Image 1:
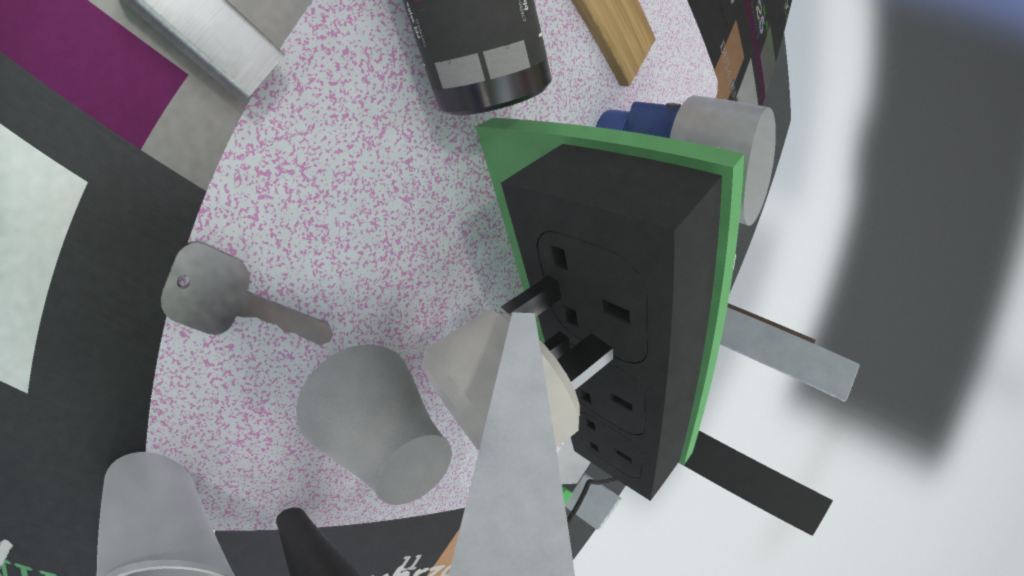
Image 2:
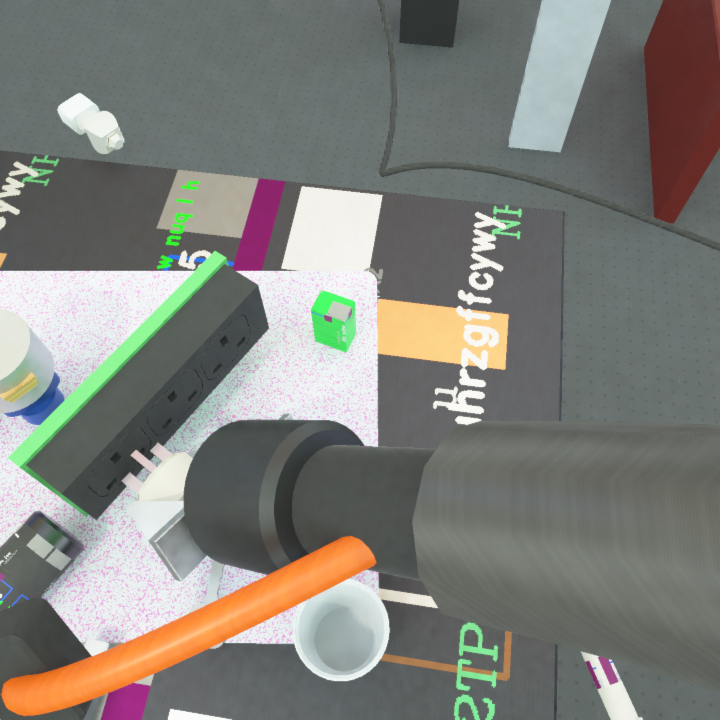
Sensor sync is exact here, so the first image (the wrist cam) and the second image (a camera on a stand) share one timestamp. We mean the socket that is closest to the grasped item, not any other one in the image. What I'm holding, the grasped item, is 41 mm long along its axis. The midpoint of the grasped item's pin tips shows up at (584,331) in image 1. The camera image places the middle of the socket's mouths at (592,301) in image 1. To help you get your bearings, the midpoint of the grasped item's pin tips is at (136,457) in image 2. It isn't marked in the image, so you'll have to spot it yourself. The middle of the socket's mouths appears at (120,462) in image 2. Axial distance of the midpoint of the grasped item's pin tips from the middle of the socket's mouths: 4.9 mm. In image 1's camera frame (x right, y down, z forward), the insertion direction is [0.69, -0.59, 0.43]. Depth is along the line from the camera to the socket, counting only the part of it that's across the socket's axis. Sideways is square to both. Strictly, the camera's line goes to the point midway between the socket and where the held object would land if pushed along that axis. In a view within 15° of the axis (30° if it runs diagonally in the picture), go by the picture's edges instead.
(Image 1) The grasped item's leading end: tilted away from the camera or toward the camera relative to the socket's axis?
Toward
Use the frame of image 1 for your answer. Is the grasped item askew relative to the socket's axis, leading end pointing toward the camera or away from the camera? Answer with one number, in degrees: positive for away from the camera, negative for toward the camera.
-3.7
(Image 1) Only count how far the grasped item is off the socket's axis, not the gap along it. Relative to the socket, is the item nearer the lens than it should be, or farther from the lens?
Farther
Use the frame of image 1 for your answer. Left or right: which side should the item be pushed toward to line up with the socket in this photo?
left
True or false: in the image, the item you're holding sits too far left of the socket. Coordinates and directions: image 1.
False
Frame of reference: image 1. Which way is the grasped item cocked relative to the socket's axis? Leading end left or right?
Right
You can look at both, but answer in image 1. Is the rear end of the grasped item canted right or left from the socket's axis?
Left
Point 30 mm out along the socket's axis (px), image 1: (515,377)
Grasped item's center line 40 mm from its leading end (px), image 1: (463,418)
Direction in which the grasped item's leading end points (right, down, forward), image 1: [0.79, -0.51, 0.34]
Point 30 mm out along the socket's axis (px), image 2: (161,493)
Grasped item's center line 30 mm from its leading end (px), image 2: (177,491)
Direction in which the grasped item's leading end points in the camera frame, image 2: [-0.79, -0.59, 0.15]
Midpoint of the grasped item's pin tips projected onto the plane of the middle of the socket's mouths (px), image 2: (130,452)
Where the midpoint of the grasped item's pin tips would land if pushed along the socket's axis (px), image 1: (594,319)
